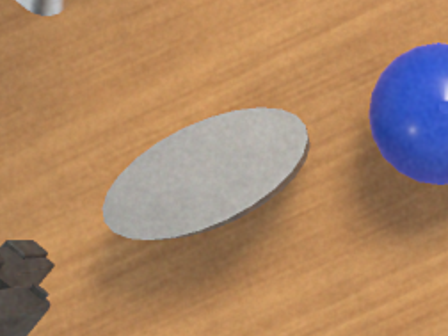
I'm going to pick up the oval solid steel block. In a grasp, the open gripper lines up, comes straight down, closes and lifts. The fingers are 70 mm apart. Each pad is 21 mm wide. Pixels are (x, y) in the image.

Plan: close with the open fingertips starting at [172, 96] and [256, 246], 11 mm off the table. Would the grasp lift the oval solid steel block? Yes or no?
Yes
